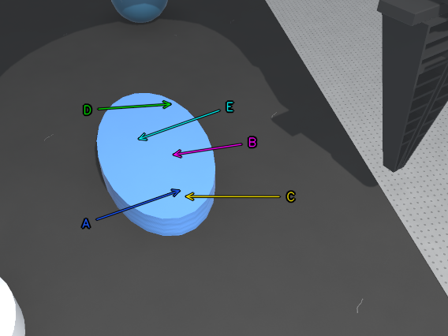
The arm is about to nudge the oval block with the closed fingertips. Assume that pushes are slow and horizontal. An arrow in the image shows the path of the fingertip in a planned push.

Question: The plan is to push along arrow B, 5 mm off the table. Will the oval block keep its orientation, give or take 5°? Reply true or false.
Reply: true
